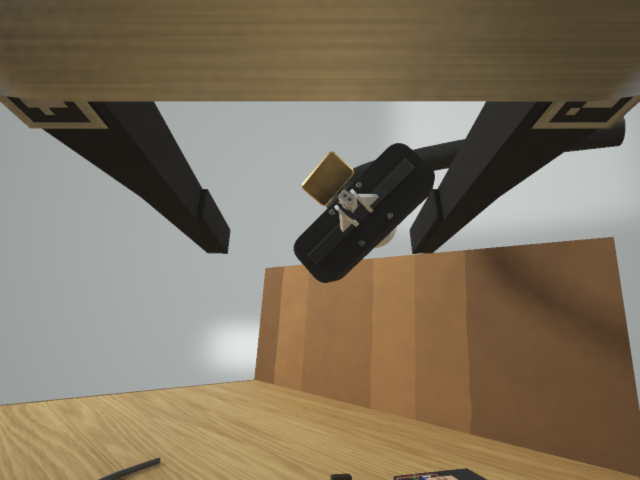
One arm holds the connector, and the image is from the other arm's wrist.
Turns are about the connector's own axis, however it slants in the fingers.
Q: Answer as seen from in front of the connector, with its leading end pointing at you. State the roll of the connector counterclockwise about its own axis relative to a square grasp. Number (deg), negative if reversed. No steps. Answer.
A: +10
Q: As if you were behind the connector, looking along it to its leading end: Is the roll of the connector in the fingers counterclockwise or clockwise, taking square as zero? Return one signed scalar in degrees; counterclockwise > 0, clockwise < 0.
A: -10
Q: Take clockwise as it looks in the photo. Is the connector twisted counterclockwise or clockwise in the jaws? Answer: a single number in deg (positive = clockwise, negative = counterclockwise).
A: -10
